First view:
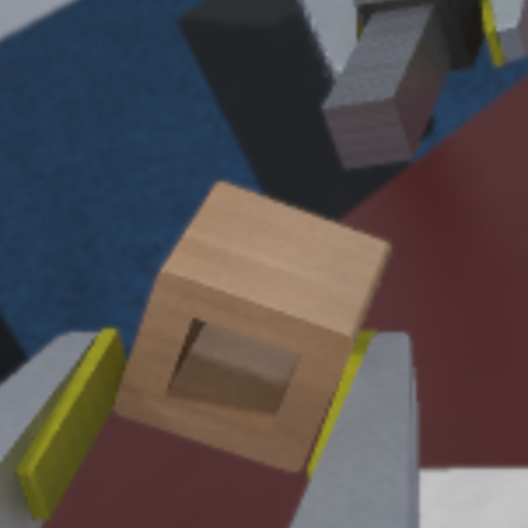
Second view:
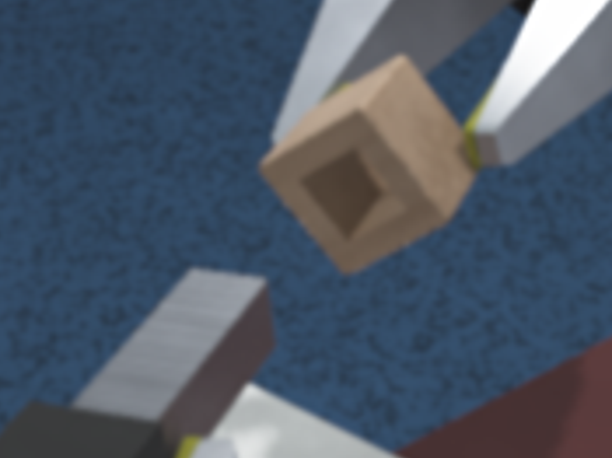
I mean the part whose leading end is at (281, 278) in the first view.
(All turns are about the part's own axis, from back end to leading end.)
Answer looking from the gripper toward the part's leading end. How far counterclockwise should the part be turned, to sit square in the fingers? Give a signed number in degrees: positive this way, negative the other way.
25
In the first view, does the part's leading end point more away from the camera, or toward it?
away
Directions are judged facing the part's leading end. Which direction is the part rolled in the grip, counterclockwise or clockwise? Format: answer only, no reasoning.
counterclockwise
